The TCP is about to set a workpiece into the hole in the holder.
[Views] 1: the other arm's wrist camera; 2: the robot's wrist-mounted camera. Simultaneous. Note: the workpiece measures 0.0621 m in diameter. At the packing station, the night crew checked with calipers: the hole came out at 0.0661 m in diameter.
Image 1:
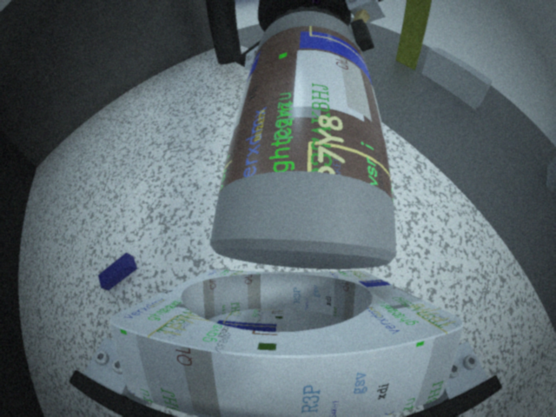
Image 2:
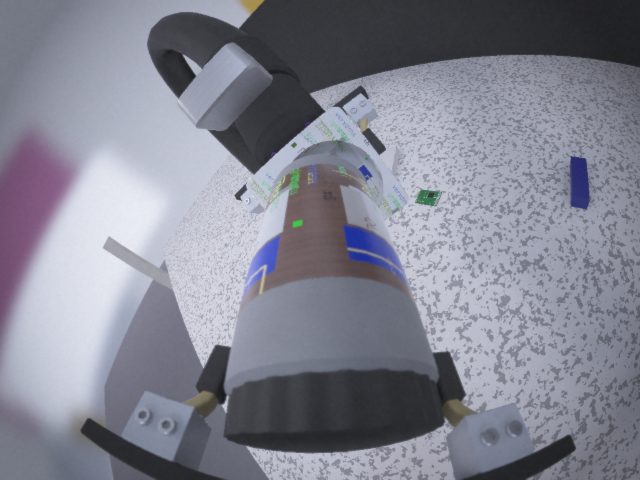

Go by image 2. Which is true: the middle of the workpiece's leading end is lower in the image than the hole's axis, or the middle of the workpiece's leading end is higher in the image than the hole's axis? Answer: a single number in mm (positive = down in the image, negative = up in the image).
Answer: 3.7
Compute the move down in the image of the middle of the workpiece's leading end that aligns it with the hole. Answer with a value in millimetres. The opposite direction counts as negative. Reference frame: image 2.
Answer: -3.7
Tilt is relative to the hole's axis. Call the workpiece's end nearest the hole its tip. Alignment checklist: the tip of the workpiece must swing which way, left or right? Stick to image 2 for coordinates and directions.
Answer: right
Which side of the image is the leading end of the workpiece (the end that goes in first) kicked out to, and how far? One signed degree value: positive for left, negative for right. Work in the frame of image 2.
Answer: 5.1°
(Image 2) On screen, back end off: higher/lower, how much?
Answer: Lower, 12.7°
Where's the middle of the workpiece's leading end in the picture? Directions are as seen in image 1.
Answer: [302, 263]
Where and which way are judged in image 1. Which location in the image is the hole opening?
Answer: [276, 291]
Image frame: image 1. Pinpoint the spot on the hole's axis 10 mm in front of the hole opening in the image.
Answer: [277, 264]
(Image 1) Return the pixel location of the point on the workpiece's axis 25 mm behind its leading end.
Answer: [306, 194]
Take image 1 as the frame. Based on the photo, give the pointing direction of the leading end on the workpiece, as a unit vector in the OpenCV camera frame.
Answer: [-0.09, 0.94, -0.33]
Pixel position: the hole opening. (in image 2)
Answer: [333, 190]
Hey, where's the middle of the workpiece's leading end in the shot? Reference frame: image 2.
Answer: [320, 200]
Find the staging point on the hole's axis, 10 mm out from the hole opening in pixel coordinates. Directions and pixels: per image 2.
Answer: [333, 194]
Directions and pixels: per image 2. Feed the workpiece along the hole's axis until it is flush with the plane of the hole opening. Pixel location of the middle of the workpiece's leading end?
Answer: [321, 196]
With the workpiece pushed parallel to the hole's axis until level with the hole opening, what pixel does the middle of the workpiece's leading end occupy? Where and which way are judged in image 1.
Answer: [301, 293]
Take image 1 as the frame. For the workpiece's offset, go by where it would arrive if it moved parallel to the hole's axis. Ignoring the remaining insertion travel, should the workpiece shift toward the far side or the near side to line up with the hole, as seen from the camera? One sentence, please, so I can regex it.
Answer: It should shift toward the far side.
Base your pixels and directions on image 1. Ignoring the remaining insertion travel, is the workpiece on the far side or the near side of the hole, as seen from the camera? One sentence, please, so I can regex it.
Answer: It is on the near side.
